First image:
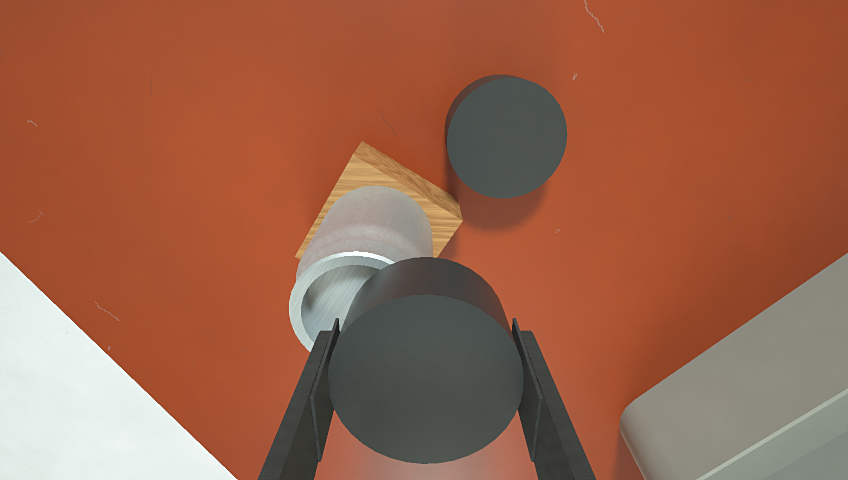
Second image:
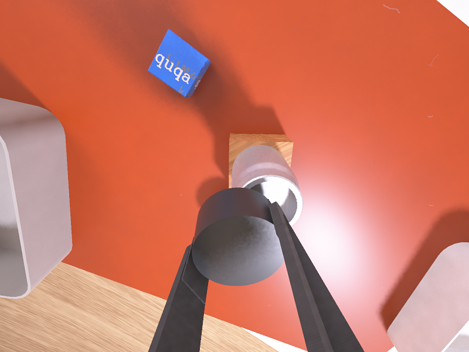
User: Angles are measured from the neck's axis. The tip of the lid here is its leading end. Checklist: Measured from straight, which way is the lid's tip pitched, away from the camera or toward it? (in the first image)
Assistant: The tip is pitched 5.4° away from the camera.
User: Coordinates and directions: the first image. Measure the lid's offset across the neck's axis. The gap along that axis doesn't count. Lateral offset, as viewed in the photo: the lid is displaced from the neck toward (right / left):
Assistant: Right
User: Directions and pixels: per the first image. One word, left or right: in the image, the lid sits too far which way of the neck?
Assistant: right
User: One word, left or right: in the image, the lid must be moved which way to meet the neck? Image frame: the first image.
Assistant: left
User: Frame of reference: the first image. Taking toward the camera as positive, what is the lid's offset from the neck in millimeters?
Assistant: -0.7 mm
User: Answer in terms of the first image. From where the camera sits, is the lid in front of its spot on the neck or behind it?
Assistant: behind
